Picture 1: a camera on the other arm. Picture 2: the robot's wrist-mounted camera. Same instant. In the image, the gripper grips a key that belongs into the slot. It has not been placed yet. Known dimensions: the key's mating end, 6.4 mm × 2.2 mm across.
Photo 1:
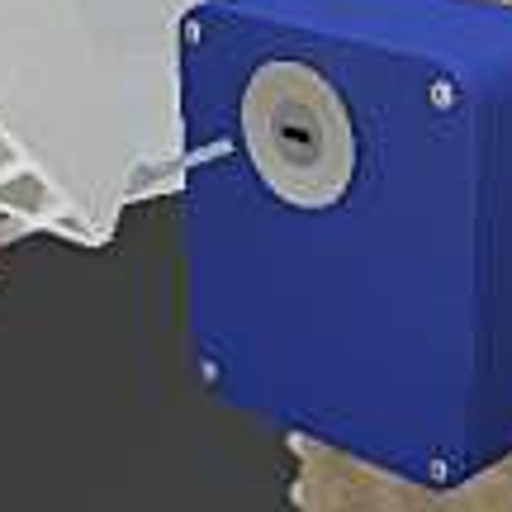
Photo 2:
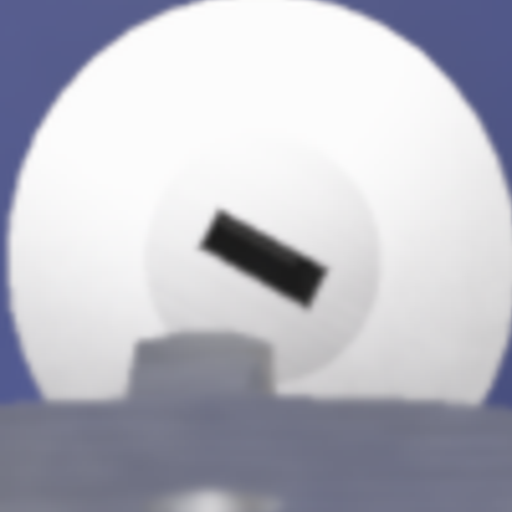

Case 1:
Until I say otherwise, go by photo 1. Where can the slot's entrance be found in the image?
(296, 134)
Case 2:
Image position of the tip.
(226, 146)
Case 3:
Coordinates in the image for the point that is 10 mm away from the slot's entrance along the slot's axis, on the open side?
(256, 149)
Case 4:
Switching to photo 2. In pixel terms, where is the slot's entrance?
(262, 257)
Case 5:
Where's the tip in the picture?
(208, 355)
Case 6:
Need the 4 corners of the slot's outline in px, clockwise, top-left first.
(217, 204), (330, 267), (308, 311), (195, 247)
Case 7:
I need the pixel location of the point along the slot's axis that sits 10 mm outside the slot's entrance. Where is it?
(267, 279)
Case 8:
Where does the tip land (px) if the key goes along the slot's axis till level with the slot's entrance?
(207, 304)
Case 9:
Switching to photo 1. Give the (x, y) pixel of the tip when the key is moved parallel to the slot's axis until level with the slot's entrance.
(302, 117)
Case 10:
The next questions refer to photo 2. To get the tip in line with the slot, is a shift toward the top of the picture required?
yes
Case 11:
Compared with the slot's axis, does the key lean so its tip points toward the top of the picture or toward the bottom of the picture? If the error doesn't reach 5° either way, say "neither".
neither
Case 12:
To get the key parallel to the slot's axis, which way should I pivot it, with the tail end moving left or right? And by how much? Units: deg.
0°
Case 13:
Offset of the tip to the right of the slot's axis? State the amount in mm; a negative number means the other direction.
-2.9
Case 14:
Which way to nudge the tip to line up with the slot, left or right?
right
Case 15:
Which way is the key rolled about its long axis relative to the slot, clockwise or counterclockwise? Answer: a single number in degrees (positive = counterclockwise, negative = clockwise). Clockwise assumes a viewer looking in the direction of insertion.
29
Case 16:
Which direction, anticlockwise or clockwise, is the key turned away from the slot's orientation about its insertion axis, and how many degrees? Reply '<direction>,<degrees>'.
anticlockwise,29
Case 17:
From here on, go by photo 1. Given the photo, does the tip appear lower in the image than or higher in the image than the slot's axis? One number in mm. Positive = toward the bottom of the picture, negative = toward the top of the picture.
-2.4
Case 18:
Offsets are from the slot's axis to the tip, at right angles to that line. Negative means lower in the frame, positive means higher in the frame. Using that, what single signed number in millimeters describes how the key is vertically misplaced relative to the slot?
+2.4 mm
